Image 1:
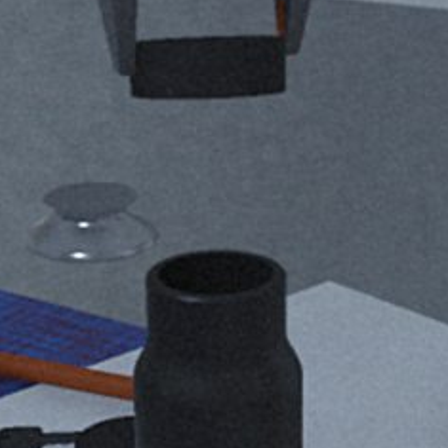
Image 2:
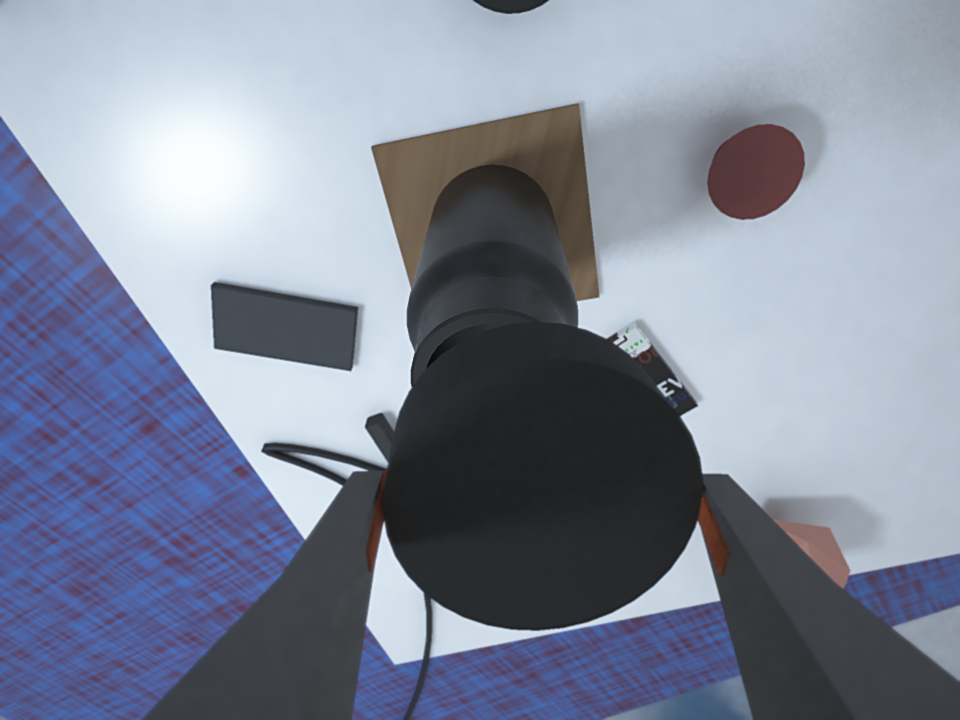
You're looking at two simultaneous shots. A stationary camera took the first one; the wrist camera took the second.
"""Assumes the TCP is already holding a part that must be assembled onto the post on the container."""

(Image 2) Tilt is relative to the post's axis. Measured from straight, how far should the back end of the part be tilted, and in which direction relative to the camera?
10°, away from the camera
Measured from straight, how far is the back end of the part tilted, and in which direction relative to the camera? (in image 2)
10°, toward the camera
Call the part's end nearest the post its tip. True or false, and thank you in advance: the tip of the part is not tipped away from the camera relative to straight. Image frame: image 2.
False
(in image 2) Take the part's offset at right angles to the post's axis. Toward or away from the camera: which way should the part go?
Away from the camera
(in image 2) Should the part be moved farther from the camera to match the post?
Yes
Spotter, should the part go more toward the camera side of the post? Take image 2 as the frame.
No
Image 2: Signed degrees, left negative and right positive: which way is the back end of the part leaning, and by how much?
+4°
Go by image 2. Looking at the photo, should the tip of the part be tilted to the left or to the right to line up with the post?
To the right.
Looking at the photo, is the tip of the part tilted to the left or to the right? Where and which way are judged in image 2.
To the left.
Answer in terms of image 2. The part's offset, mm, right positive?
7.3 mm
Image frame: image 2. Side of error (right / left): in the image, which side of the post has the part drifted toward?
Right
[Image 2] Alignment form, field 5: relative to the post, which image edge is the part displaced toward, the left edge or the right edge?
Right edge
